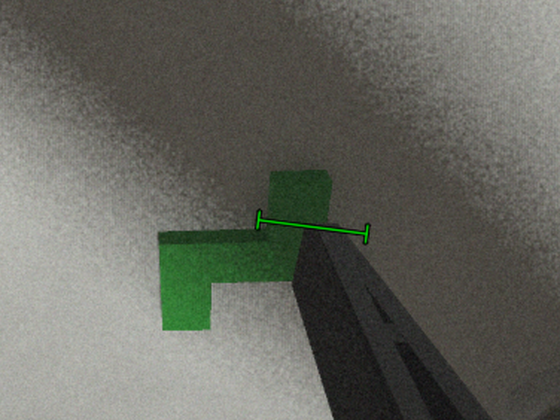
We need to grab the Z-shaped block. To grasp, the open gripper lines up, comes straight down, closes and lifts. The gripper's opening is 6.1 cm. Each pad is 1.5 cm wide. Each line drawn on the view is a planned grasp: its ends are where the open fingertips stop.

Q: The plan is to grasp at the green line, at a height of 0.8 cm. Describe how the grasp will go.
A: It's held firmly, and lifts cleanly.
